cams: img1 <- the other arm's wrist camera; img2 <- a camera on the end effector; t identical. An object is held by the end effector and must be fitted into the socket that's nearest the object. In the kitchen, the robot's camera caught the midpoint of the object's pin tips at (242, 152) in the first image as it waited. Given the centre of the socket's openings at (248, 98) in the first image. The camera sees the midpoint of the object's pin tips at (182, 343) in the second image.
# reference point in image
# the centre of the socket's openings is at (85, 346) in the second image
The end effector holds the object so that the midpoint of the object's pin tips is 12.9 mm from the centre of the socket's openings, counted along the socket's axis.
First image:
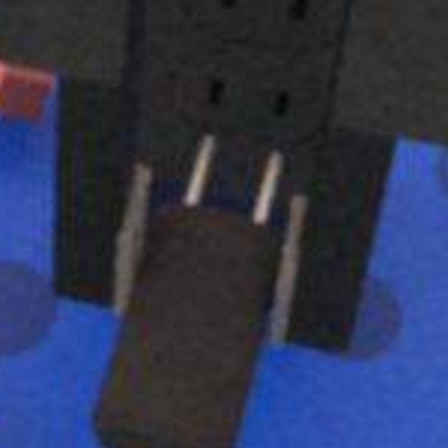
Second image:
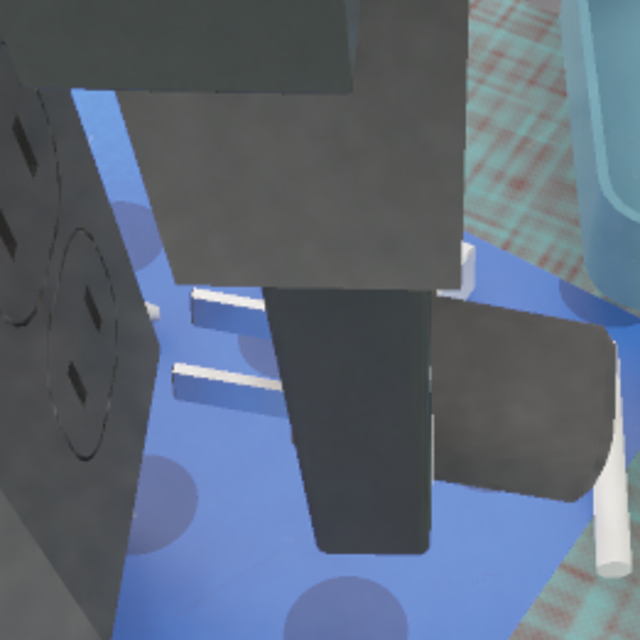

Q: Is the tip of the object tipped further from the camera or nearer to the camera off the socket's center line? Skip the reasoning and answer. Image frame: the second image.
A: Nearer
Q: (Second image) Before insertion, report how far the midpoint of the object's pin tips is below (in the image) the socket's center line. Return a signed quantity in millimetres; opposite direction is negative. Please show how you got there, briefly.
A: Tip at (182, 343), socket at (85, 346)
Gap along the axis ≈ 12.9 mm
Pushed straight in, it lands at (87, 341)
Its miss has a component of 4.4 px toward the top of the picture
Scale that way ≈ 7.55 px/mm
Offset = 4.4 / 7.55 = 0.6 mm
So: -0.6
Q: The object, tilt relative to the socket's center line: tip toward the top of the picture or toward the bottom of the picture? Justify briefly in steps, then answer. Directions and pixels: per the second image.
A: Tip at (182, 343)
50 mm back along its center line: (538, 406)
If it were straight, that would be at (548, 350)
The difference has a component of 56.9 px toward the bottom of the picture
At about 7.34 px/mm, that's 56.9 / 7.34 = 7.8 mm
Its back end leans asin(7.8 / 50) = 9° that way, so its tip points toward the top of the picture
So: Up
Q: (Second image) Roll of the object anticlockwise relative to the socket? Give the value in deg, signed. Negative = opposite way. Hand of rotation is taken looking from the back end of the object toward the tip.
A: 1
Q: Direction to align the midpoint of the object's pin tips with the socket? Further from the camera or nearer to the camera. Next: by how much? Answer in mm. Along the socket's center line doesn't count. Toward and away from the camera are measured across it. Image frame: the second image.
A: Nearer, 0.8 mm
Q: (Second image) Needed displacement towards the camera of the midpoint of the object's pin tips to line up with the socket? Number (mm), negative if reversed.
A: 0.8
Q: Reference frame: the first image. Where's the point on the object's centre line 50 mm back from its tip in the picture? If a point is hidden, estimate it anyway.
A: (172, 403)
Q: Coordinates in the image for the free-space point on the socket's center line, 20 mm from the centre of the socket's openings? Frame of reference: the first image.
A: (231, 180)
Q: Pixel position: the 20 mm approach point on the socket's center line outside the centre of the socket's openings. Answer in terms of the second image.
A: (232, 348)
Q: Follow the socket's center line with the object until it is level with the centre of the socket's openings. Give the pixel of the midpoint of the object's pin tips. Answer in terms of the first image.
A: (253, 100)
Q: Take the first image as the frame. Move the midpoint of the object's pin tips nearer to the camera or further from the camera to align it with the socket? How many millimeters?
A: Nearer, 0.2 mm
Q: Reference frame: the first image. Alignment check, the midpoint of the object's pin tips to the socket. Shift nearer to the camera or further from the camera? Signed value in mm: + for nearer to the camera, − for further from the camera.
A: 0.2
